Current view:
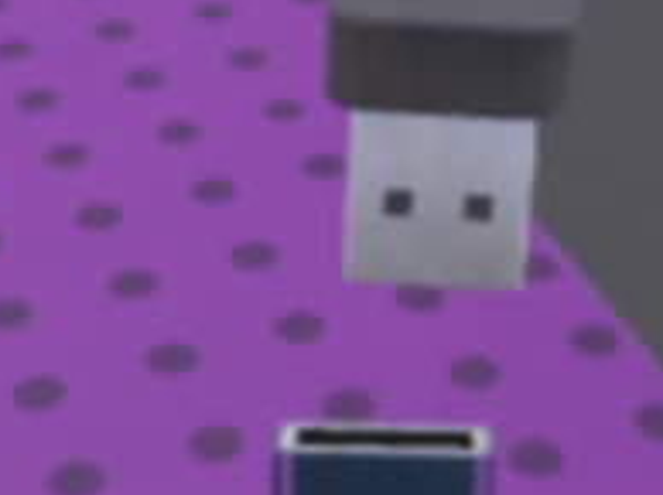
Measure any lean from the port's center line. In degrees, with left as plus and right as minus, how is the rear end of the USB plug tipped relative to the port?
-2.3°
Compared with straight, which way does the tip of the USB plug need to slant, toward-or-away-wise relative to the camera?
Toward the camera
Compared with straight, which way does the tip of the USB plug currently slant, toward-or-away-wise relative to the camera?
Away from the camera
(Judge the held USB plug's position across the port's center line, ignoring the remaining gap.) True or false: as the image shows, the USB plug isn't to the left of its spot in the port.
True
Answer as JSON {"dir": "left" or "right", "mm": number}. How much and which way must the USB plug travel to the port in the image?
{"dir": "left", "mm": 3.1}
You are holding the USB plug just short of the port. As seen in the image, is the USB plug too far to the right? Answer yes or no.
Yes
